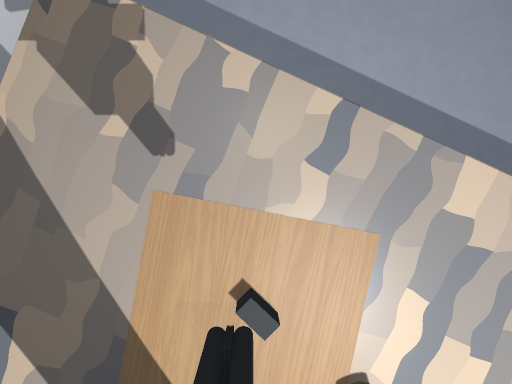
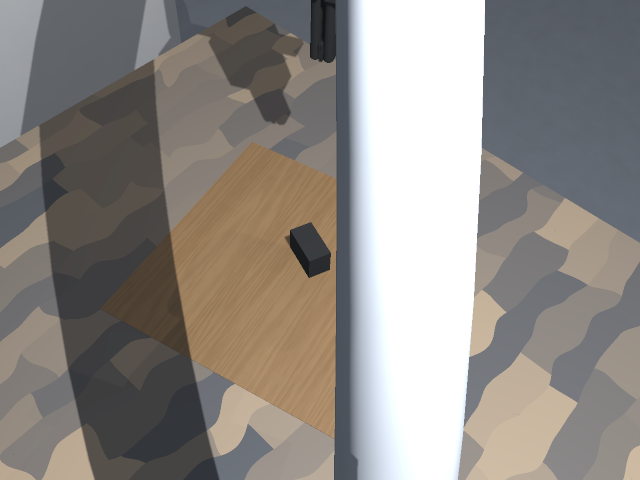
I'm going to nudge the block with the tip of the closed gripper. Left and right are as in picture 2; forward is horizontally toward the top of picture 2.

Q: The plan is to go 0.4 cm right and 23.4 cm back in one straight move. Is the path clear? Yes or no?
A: Yes
